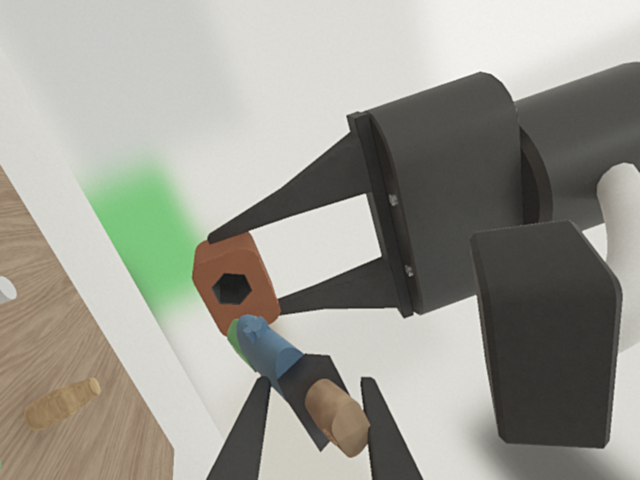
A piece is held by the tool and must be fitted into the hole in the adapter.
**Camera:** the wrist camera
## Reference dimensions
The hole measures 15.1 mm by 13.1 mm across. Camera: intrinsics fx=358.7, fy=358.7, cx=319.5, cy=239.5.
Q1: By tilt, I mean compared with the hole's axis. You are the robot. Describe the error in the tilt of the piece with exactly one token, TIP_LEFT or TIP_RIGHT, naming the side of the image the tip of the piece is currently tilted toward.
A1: TIP_LEFT
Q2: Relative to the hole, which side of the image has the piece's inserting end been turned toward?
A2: Left
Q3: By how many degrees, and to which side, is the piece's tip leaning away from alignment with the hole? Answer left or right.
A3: 22 degrees, left
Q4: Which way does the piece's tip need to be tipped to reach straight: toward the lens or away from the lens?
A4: Toward the lens, by 7°.
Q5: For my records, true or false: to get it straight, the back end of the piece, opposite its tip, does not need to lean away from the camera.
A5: False
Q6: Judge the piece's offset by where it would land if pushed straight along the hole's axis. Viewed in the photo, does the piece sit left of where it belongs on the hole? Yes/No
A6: No
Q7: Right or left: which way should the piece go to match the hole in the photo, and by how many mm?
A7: Left, 0.8 mm
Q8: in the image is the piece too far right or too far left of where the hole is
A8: too far right
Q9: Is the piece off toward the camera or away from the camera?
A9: away from the camera
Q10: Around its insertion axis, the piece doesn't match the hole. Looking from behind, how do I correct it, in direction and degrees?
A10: Clockwise by 5°
